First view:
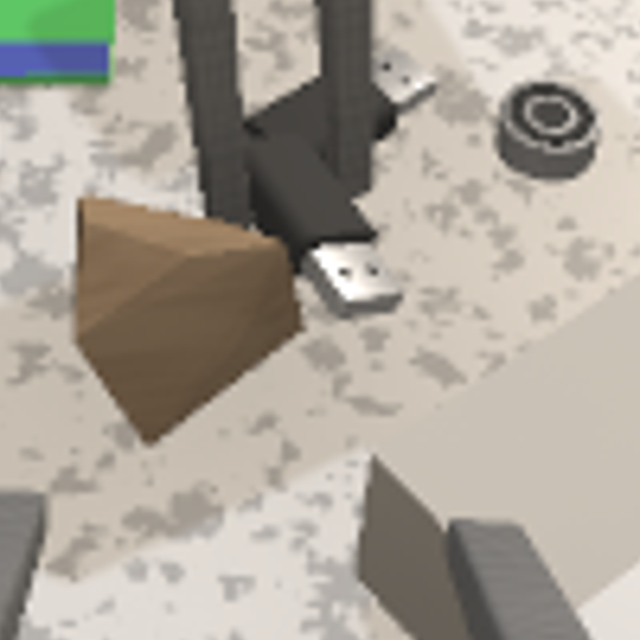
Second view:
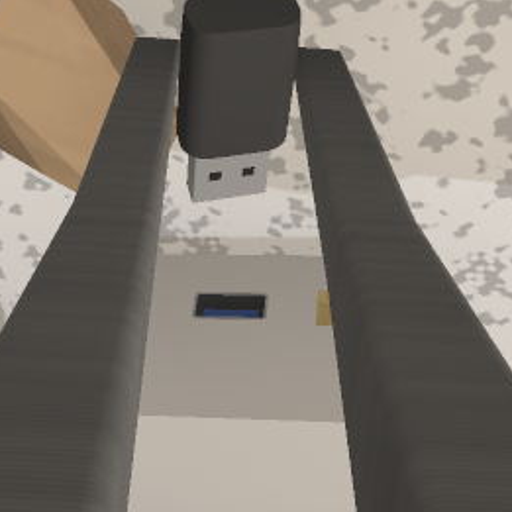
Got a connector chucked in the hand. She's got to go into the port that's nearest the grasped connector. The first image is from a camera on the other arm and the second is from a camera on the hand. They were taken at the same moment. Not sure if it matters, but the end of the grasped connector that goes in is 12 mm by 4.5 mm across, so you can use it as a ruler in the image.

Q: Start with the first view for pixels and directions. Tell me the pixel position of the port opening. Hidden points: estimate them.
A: (489,447)

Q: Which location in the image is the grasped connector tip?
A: (371,307)

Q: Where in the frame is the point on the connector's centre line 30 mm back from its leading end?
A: (280,181)

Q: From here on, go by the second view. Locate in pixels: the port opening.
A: (230,305)

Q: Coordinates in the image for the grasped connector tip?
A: (225,188)

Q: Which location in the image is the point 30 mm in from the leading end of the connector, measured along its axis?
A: (239,44)

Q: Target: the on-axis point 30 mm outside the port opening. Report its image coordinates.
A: (210,188)

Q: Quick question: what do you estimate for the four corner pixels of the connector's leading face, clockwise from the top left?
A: (186,183), (258,173), (265,193), (192,204)

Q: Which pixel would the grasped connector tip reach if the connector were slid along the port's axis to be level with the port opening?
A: (244,308)

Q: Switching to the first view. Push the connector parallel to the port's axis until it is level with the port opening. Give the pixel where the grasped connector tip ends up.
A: (502,436)

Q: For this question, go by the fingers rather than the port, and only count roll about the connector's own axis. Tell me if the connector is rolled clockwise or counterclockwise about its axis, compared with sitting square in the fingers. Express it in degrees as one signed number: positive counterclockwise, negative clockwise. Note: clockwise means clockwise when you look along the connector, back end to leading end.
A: 15

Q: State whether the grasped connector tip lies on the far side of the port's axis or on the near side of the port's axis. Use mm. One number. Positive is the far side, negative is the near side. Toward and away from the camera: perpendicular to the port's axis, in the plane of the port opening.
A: 0.9

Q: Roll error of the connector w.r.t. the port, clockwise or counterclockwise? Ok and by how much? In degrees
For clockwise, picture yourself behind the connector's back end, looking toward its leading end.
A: Counterclockwise, 20°

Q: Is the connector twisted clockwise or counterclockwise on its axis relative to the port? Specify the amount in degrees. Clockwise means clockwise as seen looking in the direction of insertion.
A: Counterclockwise, 20°

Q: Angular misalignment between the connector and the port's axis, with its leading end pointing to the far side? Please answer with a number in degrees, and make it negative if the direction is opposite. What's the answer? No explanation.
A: -5

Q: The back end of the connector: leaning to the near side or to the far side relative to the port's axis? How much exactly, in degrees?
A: Far side, 5°
